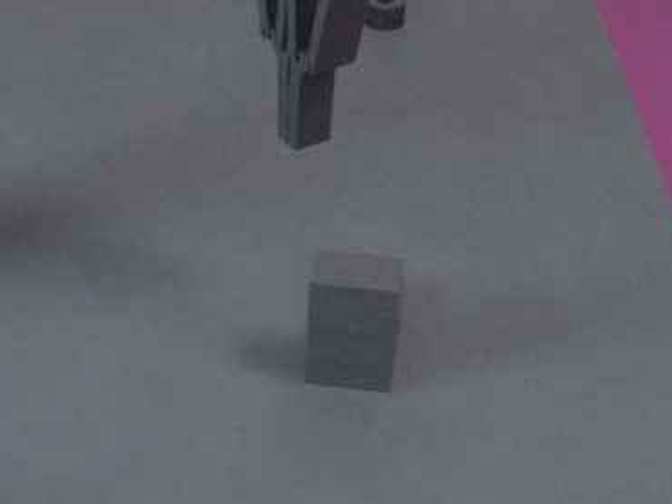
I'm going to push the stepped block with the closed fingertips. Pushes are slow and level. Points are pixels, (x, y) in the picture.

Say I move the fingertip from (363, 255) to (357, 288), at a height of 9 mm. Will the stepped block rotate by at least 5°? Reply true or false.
false
